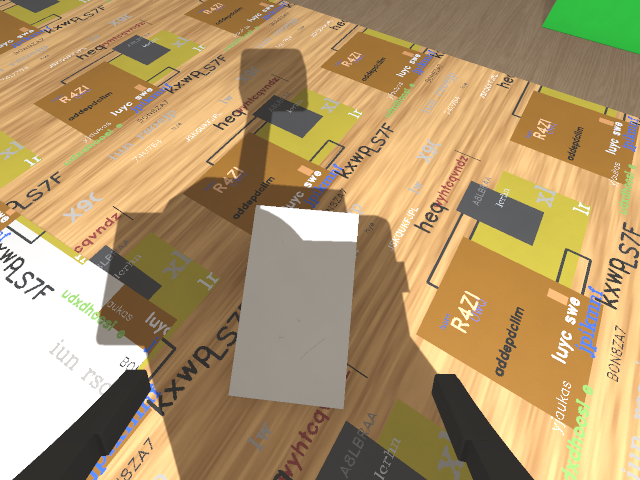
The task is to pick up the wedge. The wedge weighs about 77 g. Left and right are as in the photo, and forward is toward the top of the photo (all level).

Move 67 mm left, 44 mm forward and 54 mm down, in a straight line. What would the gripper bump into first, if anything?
The wedge
